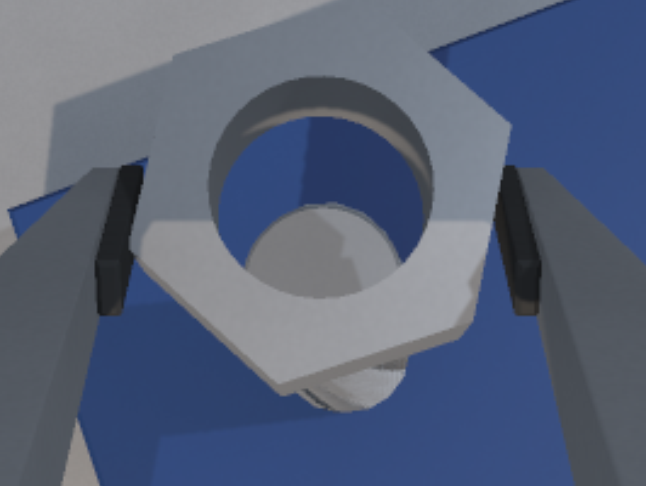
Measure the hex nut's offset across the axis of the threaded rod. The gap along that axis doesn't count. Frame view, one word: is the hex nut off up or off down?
up

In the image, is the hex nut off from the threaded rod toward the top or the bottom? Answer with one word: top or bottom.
top

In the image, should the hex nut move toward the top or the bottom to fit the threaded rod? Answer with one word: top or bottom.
bottom

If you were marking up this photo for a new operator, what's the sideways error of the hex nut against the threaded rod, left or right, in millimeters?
Right, 2 mm

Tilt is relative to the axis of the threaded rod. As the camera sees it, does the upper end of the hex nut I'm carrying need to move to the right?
No

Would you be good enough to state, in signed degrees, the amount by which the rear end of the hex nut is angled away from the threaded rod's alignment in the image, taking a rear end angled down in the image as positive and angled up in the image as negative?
+2°

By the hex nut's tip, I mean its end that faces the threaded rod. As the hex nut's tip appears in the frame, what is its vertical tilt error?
Tip tilted up
